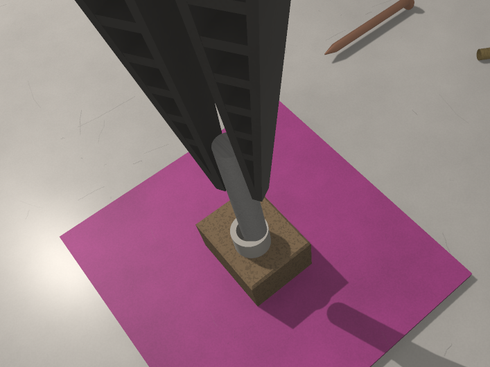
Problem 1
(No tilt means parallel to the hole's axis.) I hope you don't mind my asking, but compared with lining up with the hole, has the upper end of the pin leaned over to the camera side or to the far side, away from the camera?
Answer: Far side

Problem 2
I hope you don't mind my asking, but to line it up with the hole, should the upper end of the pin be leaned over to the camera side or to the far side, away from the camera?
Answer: Camera side

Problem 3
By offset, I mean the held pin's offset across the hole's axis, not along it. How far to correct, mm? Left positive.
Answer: 1.8 mm

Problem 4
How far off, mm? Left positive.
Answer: -1.8 mm

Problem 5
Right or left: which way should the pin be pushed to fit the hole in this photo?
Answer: It should be pushed to the left.

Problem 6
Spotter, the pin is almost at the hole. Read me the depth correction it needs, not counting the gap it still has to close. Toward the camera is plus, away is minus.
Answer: -5.8 mm

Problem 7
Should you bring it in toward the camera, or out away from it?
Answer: Out away from it
